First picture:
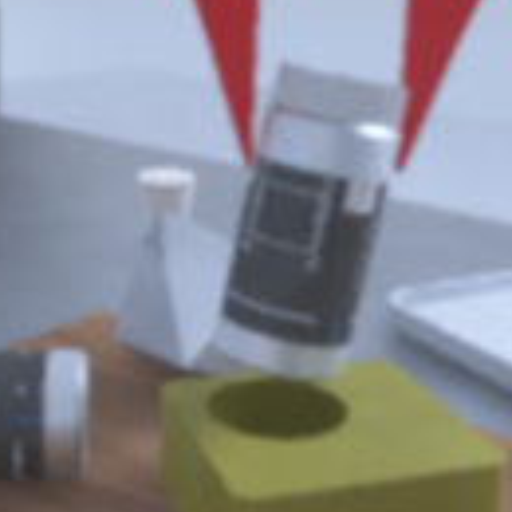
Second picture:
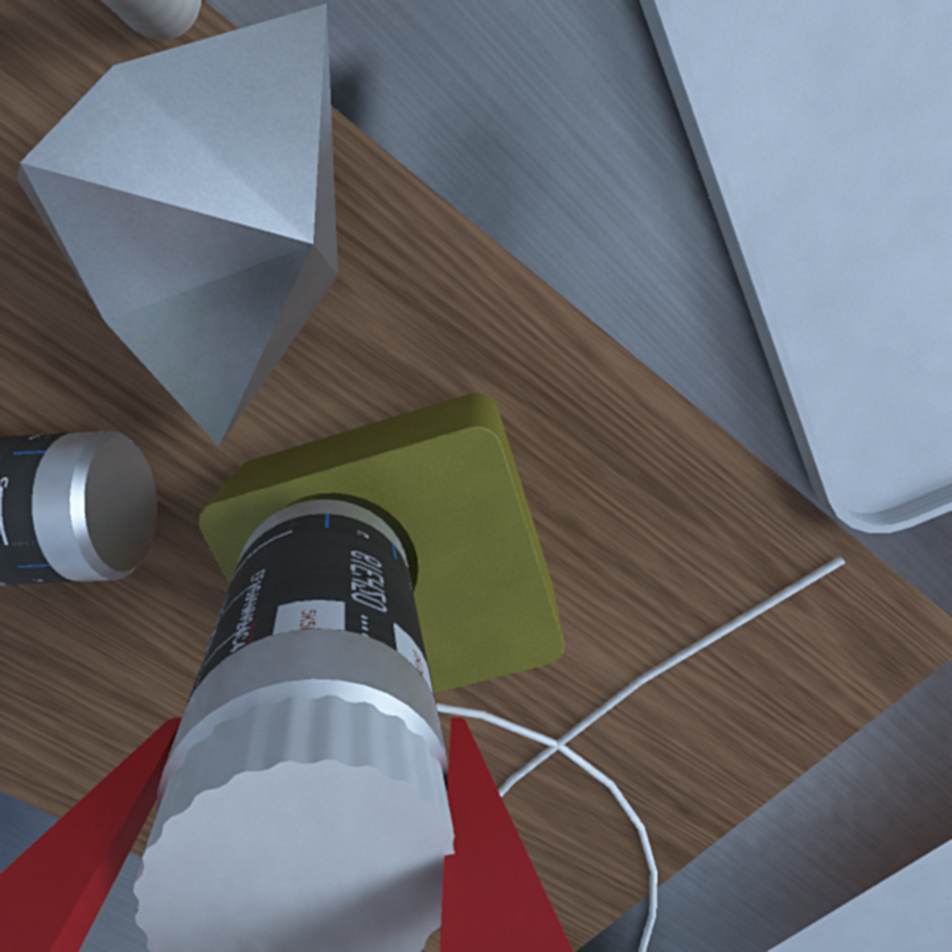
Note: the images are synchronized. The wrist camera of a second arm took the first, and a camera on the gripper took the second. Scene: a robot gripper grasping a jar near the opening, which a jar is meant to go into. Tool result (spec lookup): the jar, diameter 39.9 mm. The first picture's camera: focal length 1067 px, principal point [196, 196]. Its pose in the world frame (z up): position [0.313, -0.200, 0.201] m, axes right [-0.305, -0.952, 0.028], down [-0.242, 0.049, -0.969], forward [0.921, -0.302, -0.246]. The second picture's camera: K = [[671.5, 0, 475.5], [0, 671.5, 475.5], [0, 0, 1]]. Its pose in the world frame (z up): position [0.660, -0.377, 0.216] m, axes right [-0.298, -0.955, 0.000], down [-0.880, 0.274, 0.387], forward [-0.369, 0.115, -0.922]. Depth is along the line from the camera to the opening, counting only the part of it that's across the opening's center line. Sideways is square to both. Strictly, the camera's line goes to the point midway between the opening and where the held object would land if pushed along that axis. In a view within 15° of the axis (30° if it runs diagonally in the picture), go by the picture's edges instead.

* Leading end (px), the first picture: [276, 359]
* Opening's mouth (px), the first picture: [277, 407]
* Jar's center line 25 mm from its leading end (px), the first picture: [295, 280]
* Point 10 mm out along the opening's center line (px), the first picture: [278, 376]
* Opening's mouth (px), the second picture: [337, 566]
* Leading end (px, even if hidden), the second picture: [324, 574]
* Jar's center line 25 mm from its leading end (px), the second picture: [321, 627]
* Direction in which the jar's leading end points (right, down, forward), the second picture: [-0.18, -0.30, 0.94]
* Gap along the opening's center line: 12.9 mm
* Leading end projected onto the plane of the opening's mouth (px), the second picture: [335, 548]
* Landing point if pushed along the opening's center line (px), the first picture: [274, 399]
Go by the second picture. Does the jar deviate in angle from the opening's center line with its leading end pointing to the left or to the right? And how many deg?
Left, 8°
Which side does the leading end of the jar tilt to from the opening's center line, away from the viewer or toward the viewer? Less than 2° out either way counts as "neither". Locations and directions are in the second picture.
Away
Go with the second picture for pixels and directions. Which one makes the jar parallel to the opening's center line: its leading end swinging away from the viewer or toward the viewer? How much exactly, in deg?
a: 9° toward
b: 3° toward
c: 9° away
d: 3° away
a
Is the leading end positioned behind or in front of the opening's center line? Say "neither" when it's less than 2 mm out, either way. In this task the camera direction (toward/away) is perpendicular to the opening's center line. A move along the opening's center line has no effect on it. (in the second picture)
In front
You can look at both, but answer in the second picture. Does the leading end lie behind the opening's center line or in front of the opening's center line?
In front
